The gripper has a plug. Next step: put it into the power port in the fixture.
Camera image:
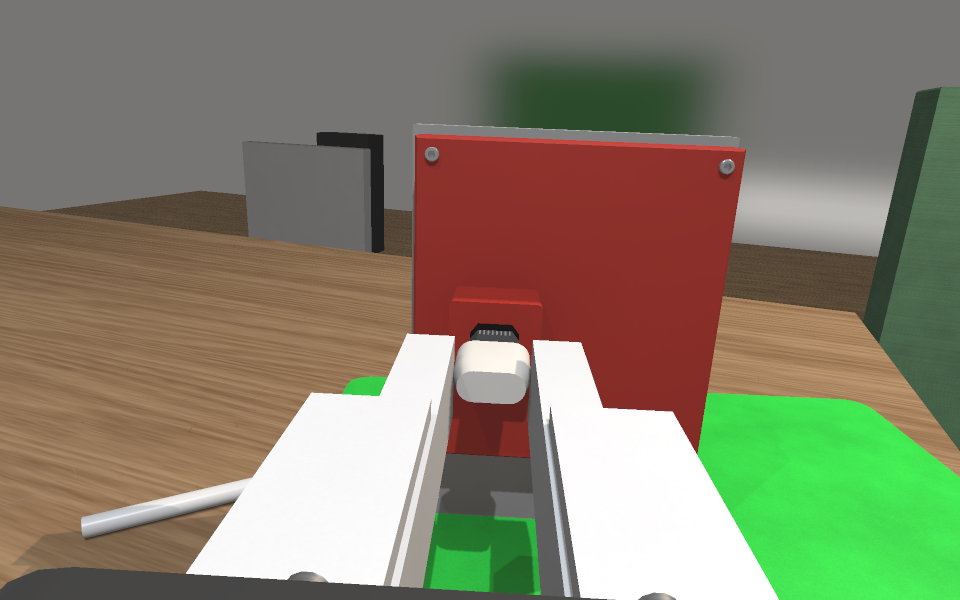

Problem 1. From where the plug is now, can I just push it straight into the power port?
Yes. It's lined up and straight, so guide it straight in.

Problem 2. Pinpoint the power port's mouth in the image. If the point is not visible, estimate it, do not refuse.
(494, 335)

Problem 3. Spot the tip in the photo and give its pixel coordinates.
(494, 341)

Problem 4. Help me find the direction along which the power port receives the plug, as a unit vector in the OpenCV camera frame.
[0.04, -0.29, 0.96]

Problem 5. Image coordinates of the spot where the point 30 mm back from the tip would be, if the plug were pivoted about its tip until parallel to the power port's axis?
(491, 383)

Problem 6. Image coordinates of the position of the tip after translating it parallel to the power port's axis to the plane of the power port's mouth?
(494, 335)
